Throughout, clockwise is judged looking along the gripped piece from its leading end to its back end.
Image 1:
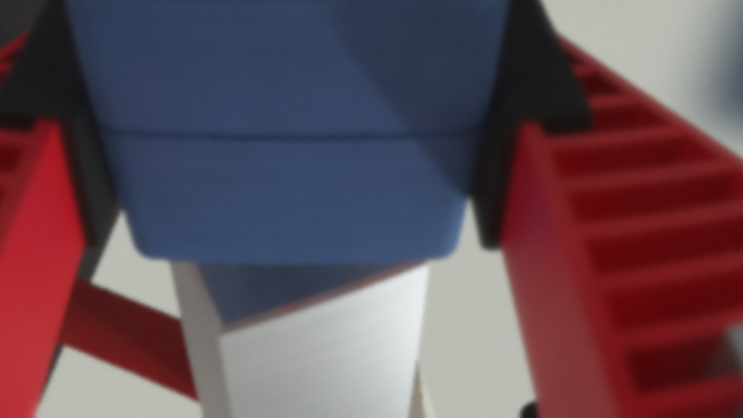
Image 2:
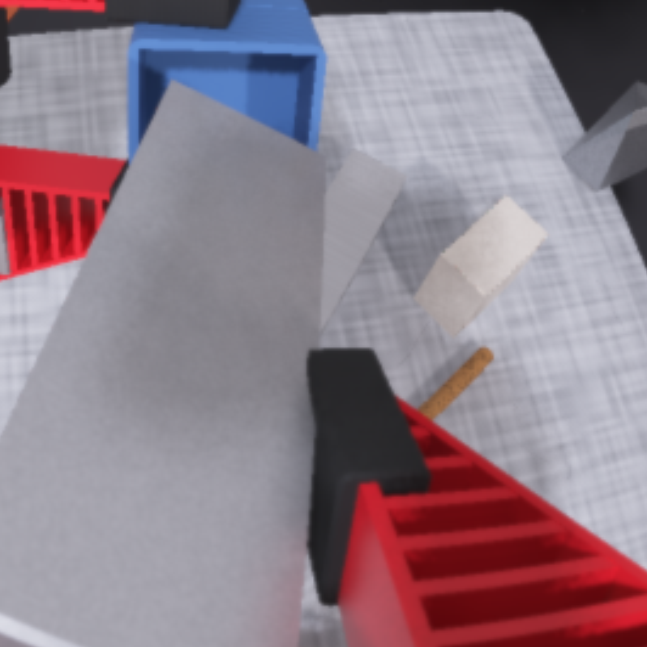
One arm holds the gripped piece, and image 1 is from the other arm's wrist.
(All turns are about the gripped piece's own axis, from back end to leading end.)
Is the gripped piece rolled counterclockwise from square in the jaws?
yes
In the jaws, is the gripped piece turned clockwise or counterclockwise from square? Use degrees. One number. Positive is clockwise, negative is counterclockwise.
-23
